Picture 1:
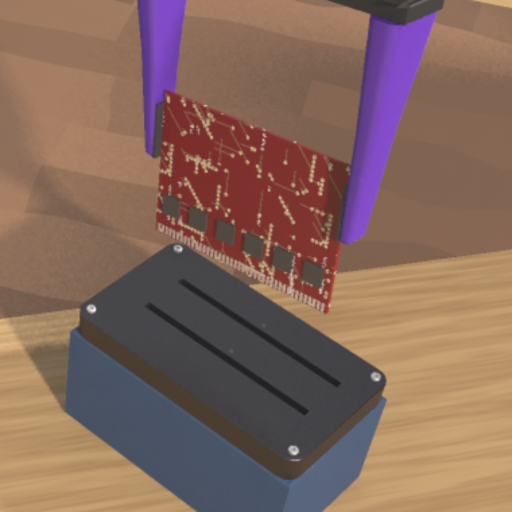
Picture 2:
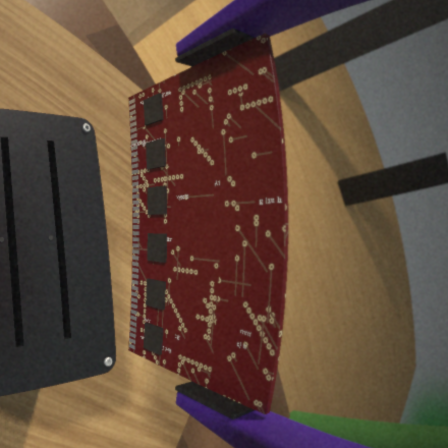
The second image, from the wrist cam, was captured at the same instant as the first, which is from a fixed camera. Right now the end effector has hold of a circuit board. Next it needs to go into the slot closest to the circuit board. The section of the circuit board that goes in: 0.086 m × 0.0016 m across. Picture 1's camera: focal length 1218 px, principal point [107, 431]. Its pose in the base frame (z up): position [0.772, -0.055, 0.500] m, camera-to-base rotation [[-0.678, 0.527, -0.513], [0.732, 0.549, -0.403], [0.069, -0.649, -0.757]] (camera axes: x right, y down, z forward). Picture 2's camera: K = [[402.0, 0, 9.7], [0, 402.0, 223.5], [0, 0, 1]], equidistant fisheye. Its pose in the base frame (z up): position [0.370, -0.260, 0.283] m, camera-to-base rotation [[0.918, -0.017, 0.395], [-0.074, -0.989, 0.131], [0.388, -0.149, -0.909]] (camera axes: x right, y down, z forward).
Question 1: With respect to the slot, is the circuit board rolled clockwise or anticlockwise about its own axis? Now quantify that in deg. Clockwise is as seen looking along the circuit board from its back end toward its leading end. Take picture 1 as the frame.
1° clockwise
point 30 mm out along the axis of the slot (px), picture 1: [234, 305]
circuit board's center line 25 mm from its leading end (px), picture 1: [244, 213]
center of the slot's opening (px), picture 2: [59, 237]
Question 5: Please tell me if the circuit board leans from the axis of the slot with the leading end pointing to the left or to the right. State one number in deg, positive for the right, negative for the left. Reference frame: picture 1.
4
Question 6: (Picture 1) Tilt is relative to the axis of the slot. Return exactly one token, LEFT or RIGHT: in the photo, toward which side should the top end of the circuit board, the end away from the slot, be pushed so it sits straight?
RIGHT
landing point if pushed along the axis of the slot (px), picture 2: [61, 240]
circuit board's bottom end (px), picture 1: [238, 269]
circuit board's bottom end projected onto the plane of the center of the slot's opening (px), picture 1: [220, 355]
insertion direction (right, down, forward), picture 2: [-0.39, 0.15, 0.91]
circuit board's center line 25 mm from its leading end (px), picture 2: [183, 223]
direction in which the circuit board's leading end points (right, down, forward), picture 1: [-0.04, 0.78, 0.63]
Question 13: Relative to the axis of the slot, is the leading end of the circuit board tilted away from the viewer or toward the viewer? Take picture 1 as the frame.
toward
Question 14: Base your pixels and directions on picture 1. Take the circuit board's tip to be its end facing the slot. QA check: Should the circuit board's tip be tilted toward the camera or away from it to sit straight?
The tip should be tilted 10° away from the camera.
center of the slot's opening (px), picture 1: [224, 356]
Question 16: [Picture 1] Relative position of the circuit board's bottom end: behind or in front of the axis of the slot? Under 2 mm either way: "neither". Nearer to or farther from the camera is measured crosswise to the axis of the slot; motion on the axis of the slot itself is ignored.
neither
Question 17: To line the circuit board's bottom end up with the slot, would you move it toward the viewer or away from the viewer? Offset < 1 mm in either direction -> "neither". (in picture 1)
neither
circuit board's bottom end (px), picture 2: [134, 223]
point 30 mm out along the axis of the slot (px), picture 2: [100, 227]
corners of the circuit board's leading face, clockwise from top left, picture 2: [128, 103], [132, 103], [132, 344], [128, 344]
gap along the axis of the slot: 49 mm
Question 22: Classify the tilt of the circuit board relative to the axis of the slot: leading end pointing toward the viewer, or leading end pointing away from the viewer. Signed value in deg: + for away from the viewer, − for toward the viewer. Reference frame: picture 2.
8
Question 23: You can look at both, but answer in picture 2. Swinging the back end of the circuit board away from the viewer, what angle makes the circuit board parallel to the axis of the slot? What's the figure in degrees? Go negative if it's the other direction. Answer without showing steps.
8
